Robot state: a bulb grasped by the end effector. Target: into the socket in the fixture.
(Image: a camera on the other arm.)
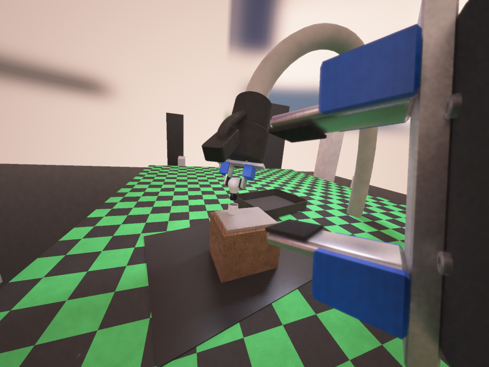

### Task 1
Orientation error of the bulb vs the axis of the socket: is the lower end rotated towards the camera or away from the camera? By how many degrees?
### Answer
Hard to tell from this view: somewhere between 15 degrees towards and 15 degrees away. I'd look again from closer, or from another side.
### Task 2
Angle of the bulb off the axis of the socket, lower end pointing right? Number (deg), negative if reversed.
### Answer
0
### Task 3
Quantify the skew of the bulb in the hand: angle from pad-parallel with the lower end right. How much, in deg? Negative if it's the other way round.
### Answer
0
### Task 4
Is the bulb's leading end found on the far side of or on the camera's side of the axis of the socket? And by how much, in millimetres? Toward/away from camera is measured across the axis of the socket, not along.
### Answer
Can't tell exactly from this view: probably between 16.0 mm to the camera's side and 6.0 mm to the far side. I'd look again from closer, or from another side.
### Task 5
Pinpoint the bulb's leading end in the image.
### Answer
[233, 199]
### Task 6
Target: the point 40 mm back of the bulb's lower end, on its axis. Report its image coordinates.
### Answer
[234, 178]
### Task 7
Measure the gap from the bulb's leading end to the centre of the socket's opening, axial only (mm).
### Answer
9.9 mm
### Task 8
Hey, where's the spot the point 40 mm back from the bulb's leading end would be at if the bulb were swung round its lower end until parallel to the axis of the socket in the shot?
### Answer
[234, 178]
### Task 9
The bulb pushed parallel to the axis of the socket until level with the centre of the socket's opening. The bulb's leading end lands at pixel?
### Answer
[233, 204]
